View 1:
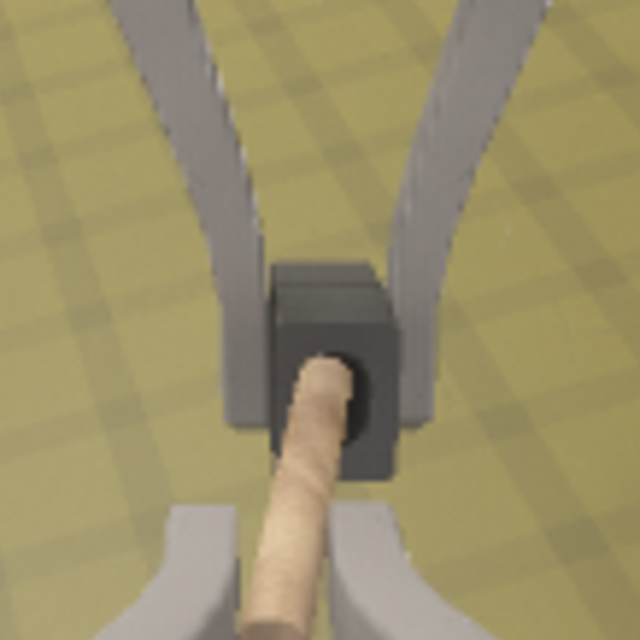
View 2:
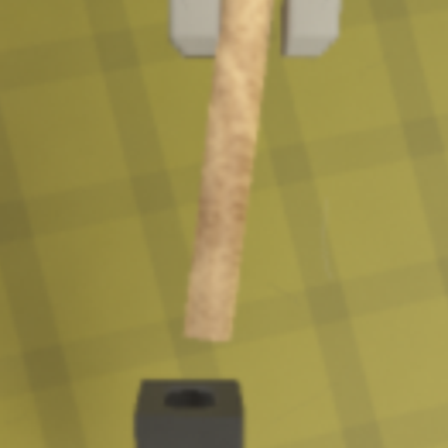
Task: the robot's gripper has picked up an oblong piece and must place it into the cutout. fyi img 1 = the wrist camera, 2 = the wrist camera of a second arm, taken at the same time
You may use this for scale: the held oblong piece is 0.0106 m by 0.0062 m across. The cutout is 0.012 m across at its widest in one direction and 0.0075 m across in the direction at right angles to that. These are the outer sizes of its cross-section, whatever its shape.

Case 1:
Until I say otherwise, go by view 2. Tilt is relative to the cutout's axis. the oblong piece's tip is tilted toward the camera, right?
yes
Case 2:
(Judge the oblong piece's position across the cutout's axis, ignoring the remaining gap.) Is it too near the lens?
Yes
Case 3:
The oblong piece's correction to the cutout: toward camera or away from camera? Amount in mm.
Away from camera, 3 mm.
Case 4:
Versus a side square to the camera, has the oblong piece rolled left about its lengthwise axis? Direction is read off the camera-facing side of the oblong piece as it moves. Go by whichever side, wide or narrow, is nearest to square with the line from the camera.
yes
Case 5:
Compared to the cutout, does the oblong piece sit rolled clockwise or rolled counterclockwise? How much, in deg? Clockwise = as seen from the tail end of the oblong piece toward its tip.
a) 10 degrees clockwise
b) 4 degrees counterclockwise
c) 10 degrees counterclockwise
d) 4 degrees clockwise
a
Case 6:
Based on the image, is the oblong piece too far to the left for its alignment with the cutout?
No
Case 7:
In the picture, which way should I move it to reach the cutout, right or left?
left
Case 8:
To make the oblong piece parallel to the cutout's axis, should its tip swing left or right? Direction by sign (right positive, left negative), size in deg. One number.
6
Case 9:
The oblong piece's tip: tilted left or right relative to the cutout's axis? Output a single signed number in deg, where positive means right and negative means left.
-6
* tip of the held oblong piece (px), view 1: (320, 398)
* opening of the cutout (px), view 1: (336, 403)
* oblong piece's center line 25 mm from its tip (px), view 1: (304, 483)
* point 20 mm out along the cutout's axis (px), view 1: (346, 446)
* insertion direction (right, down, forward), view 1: [-0.01, -0.33, 0.94]
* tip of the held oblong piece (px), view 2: (207, 336)
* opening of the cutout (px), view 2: (189, 396)
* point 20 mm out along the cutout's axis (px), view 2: (190, 259)
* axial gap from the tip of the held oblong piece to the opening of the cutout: 10 mm
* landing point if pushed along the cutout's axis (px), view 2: (206, 402)
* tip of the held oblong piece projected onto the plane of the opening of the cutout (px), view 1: (317, 379)
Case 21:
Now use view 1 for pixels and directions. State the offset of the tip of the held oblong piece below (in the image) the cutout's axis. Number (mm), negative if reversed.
-3
